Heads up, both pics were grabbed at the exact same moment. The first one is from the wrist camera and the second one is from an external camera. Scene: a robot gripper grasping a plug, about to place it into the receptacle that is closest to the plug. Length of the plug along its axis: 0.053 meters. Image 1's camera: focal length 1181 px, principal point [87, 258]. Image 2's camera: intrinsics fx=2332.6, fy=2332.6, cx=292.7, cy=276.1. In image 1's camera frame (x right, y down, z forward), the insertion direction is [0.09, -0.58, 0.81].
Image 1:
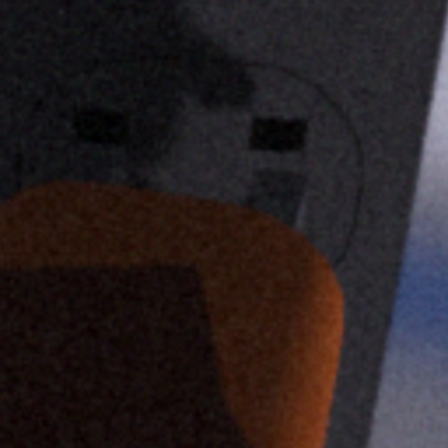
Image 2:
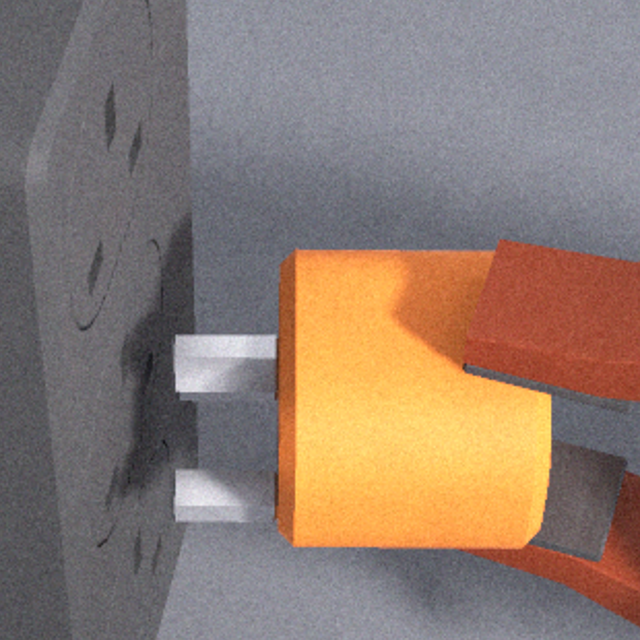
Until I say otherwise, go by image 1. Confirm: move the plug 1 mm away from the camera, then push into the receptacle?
Not yet. That move goes the wrong way. Swing the plug's back end 11 degrees right, pivoting on its tip. Shift the plug 1 mm toward the camera. Then slide it straight in.
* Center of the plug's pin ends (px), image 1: [186, 235]
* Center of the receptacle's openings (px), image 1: [185, 195]
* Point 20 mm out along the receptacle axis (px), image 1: [182, 288]
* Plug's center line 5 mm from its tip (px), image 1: [177, 257]
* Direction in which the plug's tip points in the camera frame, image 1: [0.28, -0.55, 0.78]
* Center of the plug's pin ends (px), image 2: [173, 395]
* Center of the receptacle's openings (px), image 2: [127, 392]
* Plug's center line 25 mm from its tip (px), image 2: [345, 397]
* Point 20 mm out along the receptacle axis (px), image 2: [261, 414]
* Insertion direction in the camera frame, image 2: [-0.98, -0.16, 0.11]
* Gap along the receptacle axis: 7 mm
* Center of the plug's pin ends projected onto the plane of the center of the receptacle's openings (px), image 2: [126, 387]
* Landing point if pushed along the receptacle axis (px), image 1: [187, 205]

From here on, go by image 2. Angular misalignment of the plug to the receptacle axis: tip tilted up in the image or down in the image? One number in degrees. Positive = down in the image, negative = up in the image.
9

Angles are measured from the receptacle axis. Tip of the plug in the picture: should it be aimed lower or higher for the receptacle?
higher
